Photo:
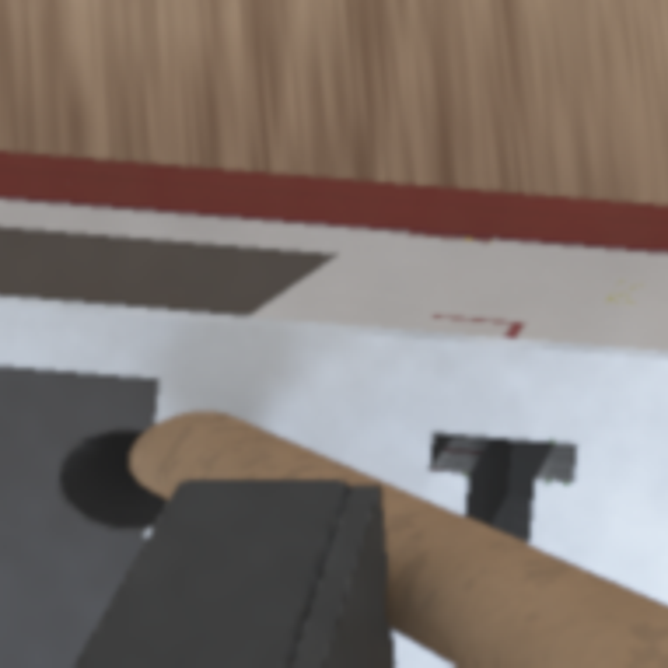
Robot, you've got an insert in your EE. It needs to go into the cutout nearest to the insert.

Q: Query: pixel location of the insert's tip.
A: (192, 451)
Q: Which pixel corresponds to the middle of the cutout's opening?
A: (128, 481)
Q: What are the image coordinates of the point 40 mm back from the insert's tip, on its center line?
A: (493, 603)
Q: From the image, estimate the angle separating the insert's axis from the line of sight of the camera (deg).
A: 20°
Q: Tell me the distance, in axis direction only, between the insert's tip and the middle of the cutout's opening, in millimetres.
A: 4 mm
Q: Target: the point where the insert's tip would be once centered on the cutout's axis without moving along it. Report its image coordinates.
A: (106, 498)
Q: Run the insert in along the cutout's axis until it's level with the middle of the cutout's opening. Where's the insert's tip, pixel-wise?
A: (211, 435)
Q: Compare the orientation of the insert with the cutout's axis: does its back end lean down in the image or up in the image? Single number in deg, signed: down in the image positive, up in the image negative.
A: -3
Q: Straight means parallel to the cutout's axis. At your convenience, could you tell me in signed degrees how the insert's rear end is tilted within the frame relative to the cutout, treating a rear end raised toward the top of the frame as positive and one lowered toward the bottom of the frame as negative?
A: +3°
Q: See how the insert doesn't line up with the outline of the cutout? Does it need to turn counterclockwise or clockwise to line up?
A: clockwise
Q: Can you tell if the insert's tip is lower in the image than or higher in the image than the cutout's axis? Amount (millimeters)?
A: Higher, 3 mm
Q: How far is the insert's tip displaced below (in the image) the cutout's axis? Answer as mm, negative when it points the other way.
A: -3
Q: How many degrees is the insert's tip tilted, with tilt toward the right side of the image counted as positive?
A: -35°
